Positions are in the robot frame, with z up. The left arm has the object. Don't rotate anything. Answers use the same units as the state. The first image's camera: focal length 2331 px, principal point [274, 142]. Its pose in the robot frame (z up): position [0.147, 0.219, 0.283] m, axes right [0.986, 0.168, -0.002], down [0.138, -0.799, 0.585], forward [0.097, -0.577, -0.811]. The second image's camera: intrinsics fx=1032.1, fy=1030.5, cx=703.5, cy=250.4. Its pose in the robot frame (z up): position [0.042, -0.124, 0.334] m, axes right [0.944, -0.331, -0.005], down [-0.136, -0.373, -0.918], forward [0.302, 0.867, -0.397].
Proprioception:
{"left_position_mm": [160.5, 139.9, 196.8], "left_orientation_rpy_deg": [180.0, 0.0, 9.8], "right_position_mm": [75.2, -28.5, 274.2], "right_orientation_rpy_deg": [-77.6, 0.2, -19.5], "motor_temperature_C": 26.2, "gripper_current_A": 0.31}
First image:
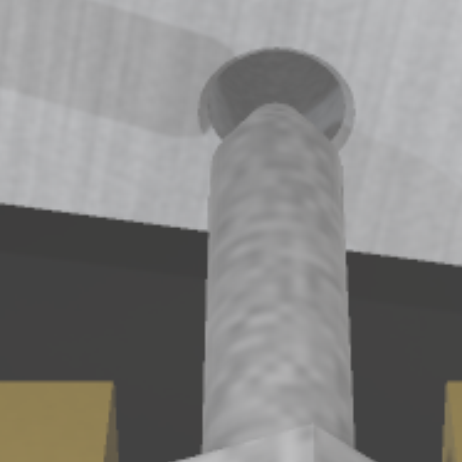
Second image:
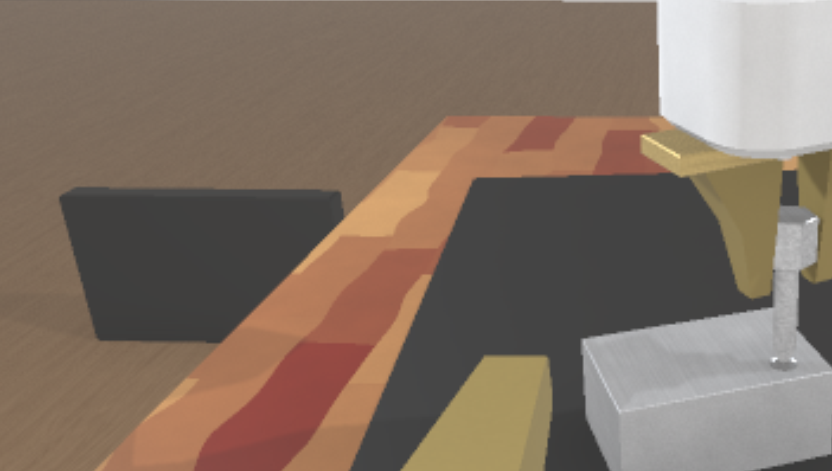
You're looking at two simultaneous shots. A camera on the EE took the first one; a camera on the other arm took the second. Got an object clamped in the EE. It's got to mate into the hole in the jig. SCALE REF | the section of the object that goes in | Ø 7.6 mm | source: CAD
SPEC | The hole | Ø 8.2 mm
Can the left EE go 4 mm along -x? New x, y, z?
[156.5, 139.9, 196.8]
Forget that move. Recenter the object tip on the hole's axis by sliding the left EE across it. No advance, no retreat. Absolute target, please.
[160.6, 139.9, 196.8]
